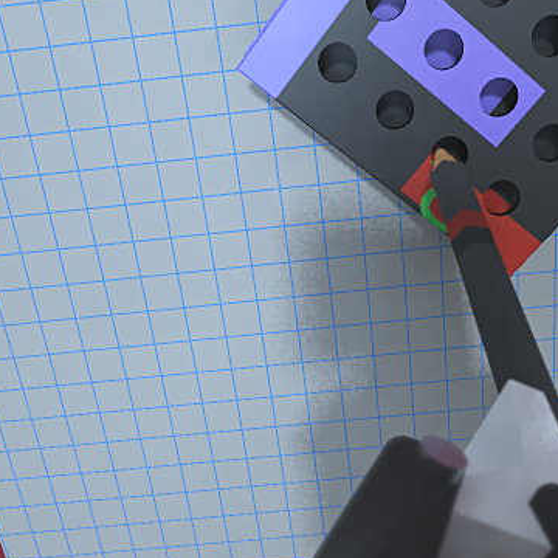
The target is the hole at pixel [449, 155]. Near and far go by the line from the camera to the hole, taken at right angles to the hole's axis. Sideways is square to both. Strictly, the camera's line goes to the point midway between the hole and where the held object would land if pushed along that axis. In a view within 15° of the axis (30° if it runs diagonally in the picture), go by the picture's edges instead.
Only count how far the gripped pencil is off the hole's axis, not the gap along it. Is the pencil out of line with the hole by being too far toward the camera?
Yes

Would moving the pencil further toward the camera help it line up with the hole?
No

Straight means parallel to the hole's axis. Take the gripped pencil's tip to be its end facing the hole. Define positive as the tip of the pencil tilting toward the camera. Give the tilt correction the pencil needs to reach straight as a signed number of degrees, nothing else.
-7

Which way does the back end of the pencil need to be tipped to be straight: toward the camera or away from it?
The back end needs to be tipped toward the camera.

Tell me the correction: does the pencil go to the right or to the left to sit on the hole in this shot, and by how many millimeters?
To the right, 1 millimeter

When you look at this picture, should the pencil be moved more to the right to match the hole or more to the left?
right
